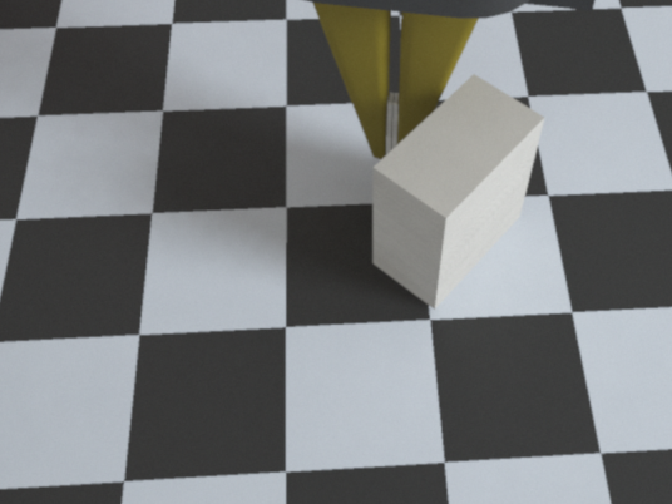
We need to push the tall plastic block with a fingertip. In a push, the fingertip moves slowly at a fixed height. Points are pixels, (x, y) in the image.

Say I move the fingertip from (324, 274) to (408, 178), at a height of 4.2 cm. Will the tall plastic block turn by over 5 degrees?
Yes
